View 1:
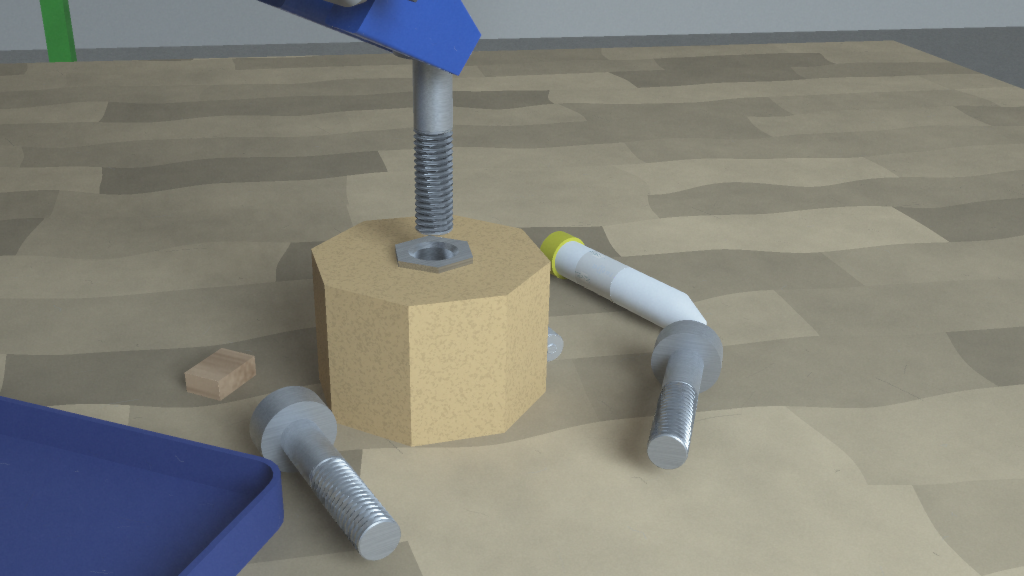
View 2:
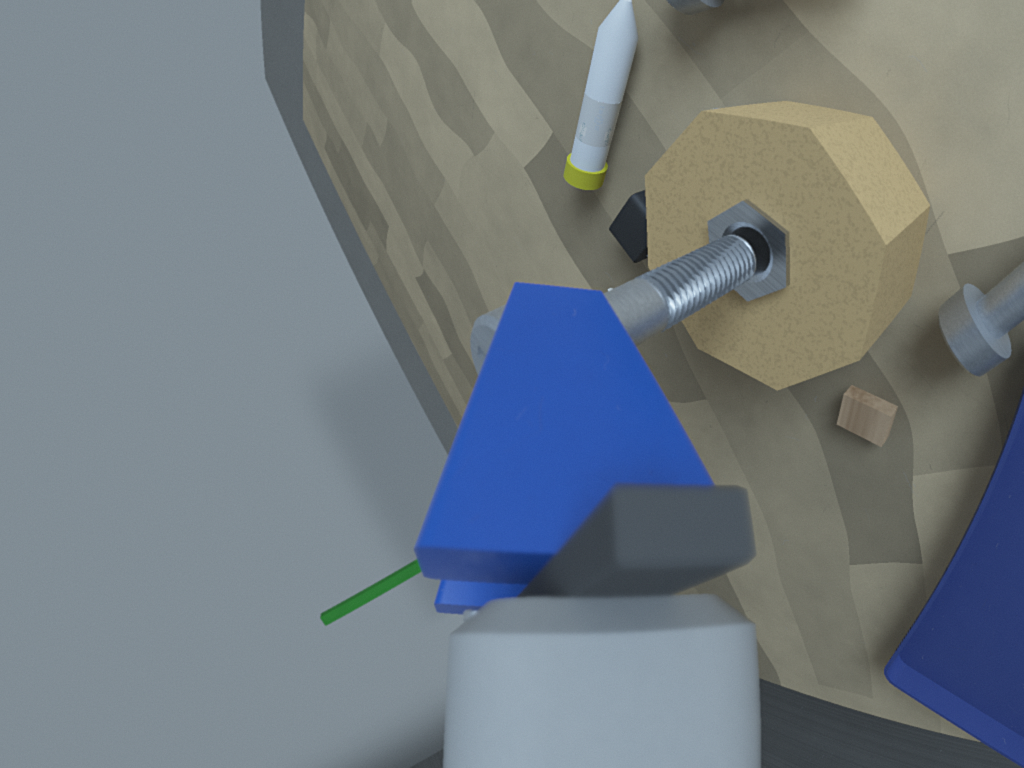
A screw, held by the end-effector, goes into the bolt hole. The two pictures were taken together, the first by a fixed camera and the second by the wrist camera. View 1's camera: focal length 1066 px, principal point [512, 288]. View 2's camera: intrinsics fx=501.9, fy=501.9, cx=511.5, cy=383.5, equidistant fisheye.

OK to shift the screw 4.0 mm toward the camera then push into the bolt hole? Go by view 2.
No. That move goes the wrong way. Move the screw 4.0 mm away from the camera. Then slide it straight in.
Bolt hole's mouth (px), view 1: [433, 250]
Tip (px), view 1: [434, 229]
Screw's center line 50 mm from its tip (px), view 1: [433, 110]
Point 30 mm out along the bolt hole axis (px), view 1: [432, 182]
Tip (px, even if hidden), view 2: [736, 258]
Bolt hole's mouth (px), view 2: [746, 252]
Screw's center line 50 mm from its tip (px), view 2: [626, 316]
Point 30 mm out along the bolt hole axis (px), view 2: [692, 281]
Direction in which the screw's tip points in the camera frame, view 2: [0.82, -0.44, 0.37]
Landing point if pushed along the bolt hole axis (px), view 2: [754, 248]
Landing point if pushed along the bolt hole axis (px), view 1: [434, 254]
